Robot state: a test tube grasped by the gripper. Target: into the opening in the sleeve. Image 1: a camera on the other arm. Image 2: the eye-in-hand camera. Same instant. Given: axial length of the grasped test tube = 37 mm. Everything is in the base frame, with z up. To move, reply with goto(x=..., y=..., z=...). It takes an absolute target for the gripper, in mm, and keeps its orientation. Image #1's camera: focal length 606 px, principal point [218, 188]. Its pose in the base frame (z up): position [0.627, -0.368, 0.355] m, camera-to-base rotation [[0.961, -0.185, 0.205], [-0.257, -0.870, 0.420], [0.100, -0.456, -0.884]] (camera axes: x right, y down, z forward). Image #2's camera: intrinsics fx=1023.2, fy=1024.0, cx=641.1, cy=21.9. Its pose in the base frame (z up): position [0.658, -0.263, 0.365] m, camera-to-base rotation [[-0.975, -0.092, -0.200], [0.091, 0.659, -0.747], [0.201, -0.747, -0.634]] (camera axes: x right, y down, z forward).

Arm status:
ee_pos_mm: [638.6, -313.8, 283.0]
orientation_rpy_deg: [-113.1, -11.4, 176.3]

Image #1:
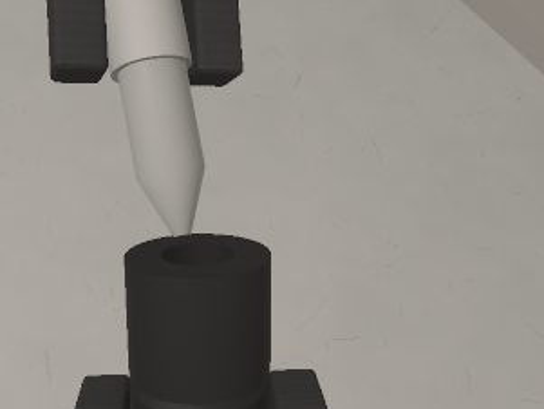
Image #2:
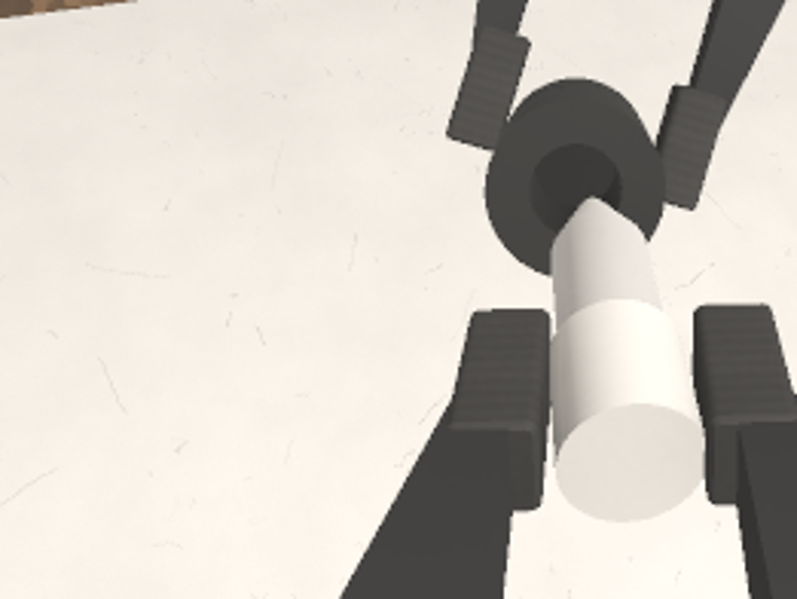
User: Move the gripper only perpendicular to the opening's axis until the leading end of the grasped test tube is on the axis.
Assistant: goto(x=640.5, y=-314.8, z=283.9)

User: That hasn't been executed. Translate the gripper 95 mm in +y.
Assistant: goto(x=638.6, y=-218.8, z=283.0)
